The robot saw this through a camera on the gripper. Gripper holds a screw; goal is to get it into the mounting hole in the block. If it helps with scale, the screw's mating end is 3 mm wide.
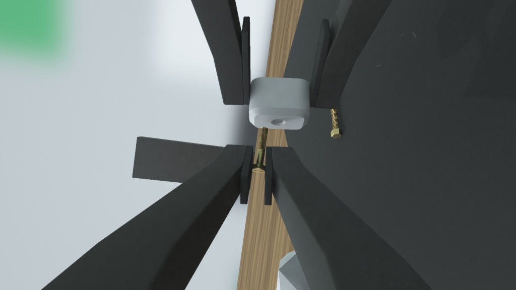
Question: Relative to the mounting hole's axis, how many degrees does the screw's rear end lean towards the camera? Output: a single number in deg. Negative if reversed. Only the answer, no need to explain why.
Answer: 0
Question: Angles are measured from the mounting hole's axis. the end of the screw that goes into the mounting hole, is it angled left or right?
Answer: right
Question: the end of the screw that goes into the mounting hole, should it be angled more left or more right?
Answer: left
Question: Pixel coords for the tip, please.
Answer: (264, 128)
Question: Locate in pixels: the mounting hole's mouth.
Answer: (278, 122)
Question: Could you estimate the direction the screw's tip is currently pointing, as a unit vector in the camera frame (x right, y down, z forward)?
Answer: [0.14, -0.92, 0.36]
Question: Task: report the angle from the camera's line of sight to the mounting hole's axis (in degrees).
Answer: 64
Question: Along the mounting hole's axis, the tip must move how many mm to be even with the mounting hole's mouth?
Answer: 3 mm
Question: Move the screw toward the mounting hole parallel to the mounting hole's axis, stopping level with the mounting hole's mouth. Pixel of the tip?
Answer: (265, 123)
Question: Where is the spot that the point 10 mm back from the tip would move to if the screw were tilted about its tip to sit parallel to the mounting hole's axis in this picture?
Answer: (263, 151)
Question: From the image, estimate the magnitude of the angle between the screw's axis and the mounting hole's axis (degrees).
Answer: 6
